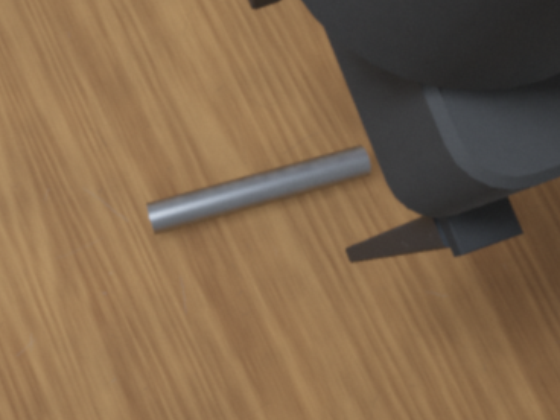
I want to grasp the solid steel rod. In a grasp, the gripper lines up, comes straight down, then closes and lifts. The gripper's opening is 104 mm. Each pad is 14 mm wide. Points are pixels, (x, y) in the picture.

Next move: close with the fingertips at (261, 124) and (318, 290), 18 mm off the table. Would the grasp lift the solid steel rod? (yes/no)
no
